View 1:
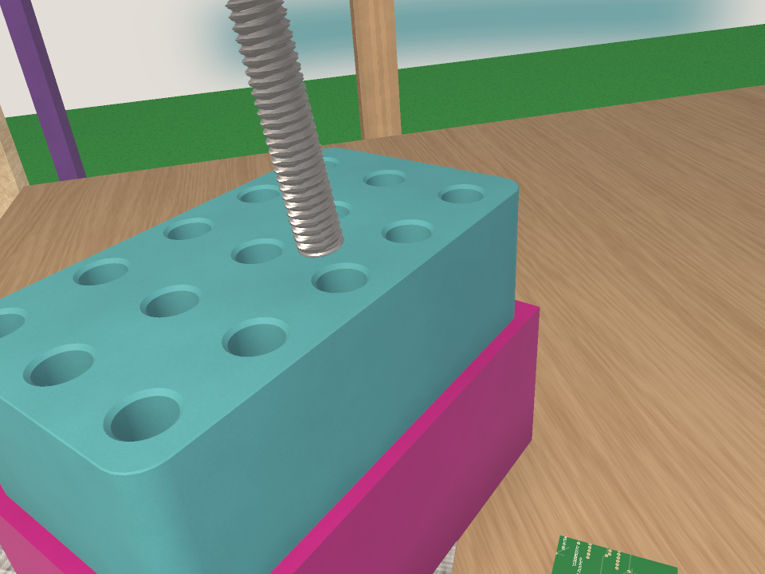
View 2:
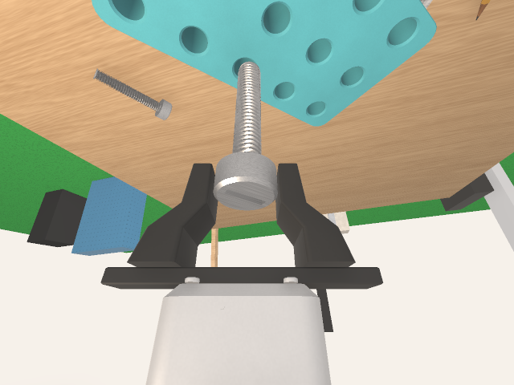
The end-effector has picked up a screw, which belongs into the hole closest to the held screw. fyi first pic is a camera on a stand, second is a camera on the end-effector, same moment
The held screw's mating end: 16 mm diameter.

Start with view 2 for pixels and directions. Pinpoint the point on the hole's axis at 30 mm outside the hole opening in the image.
(246, 98)

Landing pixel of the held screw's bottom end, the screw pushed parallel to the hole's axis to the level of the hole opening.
(248, 62)

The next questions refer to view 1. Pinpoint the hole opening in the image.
(341, 277)

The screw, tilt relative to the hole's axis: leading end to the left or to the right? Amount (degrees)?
7° right

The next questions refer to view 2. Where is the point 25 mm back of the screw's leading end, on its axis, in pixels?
(248, 93)

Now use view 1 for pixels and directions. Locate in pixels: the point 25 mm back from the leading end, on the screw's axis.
(302, 176)

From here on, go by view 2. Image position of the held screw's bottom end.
(249, 72)

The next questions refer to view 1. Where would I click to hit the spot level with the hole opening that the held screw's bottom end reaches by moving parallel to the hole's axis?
(324, 273)

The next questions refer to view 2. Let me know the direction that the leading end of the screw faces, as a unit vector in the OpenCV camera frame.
[0.00, -0.86, 0.52]

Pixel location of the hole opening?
(245, 70)

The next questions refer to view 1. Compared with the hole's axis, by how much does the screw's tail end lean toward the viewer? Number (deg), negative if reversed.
2

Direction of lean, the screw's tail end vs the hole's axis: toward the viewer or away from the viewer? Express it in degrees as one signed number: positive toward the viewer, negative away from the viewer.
2

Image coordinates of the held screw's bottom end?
(321, 245)

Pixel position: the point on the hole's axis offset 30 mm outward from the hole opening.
(331, 192)

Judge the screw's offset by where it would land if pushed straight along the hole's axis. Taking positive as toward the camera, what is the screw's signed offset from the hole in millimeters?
-3.9 mm

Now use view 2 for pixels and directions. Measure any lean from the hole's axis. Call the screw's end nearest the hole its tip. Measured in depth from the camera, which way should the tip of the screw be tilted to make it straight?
Toward the camera

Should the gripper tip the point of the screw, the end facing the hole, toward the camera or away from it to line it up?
Toward the camera

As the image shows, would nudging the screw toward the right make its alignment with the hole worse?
Yes

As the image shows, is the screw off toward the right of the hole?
Yes
